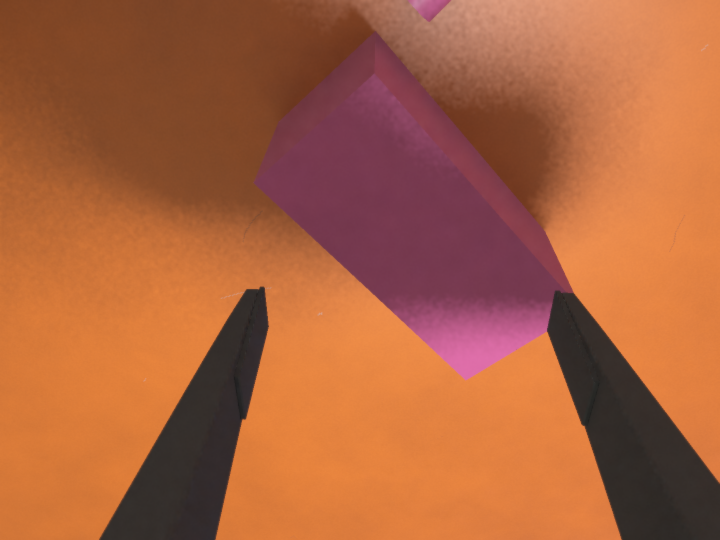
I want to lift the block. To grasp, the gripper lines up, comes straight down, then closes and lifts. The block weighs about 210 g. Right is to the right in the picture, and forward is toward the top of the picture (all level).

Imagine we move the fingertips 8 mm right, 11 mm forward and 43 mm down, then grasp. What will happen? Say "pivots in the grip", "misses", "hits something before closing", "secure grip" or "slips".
secure grip

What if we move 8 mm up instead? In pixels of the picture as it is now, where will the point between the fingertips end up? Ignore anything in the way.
(409, 325)

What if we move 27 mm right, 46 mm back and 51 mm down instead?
(465, 326)

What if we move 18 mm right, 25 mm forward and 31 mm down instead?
(462, 188)

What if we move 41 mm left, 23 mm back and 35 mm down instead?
(290, 299)

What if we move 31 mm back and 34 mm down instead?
(400, 320)

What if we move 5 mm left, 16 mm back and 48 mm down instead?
(387, 265)
